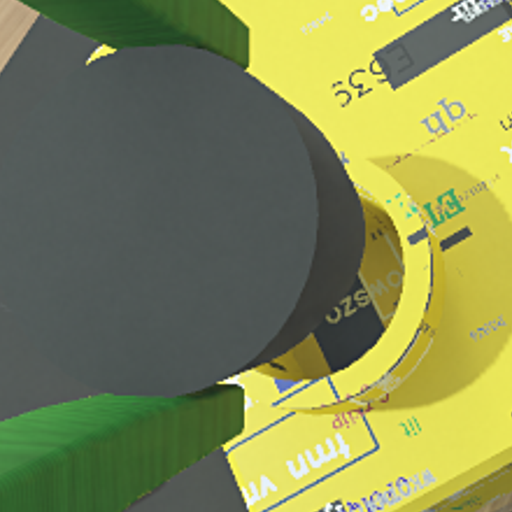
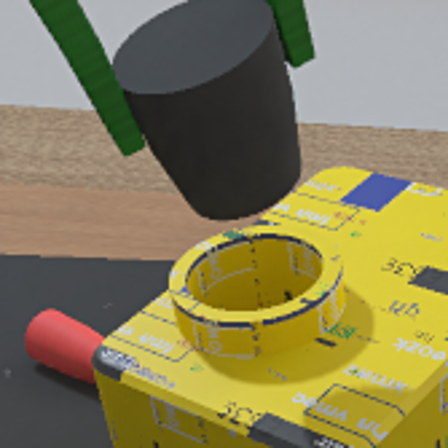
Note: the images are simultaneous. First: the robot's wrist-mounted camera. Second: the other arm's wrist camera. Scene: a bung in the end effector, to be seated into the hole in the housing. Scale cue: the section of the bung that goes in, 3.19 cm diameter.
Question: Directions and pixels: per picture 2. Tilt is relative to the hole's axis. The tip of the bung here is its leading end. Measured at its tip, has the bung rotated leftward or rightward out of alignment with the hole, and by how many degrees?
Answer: Rightward, 10°
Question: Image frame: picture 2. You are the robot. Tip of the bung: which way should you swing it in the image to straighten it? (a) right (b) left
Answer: b
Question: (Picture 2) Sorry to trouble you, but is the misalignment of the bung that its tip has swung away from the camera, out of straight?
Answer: Yes
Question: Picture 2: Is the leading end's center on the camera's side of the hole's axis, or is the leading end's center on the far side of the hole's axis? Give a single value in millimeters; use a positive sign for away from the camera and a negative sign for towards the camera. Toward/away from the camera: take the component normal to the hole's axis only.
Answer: -4.8
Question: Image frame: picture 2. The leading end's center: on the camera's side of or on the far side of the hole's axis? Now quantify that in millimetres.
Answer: 4.8 mm to the camera's side
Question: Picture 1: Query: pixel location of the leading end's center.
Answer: (268, 233)
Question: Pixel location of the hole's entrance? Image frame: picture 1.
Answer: (302, 273)
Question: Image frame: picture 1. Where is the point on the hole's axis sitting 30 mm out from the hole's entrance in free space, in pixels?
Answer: (221, 224)
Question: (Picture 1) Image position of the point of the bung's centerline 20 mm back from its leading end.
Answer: (210, 225)
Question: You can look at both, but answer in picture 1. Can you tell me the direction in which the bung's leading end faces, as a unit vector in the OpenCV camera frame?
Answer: [0.28, 0.13, 0.95]
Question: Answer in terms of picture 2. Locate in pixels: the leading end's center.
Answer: (244, 181)
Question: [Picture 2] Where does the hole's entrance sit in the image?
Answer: (253, 271)
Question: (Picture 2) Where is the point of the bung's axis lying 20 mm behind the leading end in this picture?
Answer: (215, 106)
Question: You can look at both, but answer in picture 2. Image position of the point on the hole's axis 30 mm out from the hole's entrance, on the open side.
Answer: (235, 156)
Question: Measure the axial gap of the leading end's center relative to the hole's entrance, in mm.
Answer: 26.4
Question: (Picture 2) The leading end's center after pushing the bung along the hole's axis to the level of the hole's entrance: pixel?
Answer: (259, 281)
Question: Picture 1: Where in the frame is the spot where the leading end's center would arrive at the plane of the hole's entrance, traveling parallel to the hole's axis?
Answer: (332, 276)
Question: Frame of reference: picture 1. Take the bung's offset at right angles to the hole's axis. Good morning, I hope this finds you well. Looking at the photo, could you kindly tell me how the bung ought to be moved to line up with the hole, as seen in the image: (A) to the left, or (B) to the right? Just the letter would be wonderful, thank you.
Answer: A
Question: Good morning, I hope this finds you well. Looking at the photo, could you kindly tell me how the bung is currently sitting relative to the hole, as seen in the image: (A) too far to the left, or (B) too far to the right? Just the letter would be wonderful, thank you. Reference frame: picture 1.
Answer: B
